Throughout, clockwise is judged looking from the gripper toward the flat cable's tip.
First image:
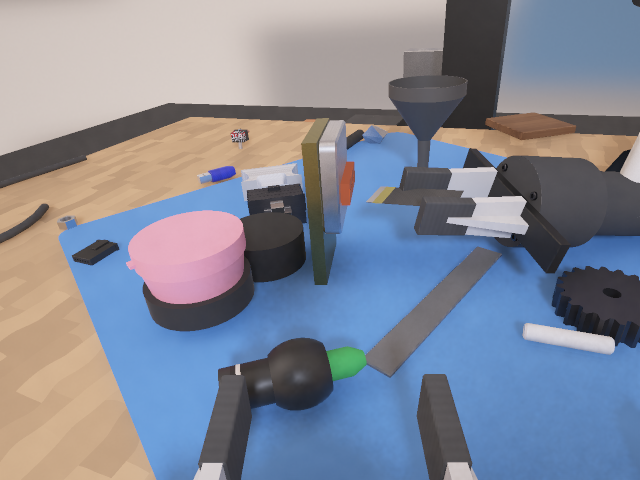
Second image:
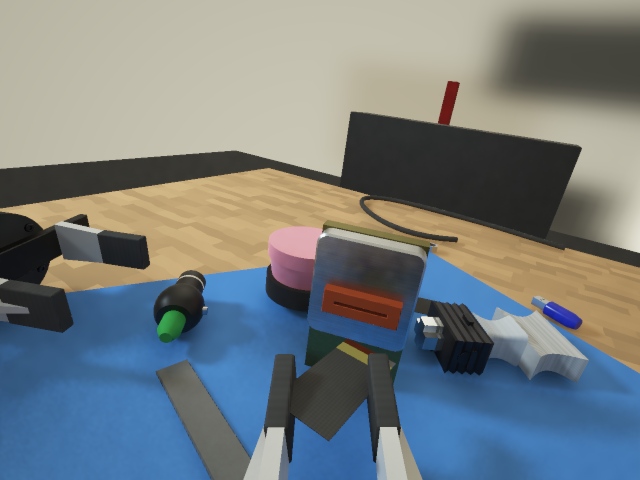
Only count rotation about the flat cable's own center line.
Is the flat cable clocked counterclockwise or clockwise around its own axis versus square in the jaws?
clockwise

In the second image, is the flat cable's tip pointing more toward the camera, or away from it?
away

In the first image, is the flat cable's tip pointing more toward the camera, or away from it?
away

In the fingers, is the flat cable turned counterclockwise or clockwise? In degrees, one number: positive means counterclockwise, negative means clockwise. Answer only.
-12
